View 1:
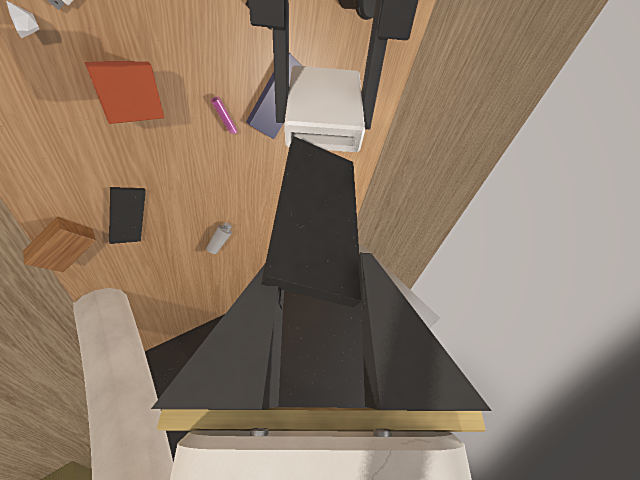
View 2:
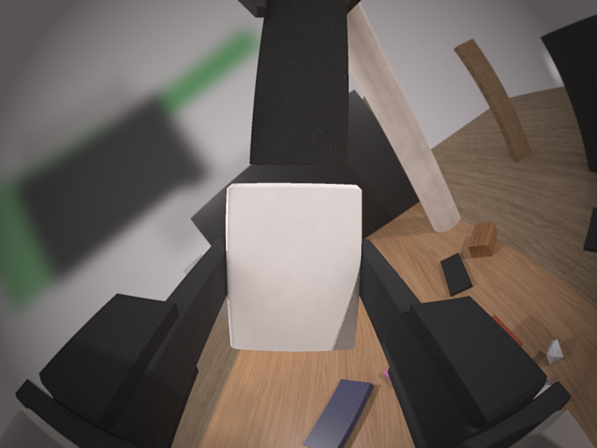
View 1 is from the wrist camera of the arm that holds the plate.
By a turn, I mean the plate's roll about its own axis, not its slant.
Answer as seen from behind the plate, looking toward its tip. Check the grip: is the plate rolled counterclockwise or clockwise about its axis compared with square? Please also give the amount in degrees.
25.0° clockwise
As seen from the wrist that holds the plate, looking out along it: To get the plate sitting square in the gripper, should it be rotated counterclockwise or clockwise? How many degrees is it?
25.0° counterclockwise
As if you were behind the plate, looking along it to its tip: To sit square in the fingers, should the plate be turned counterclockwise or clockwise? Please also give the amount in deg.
25.0° counterclockwise
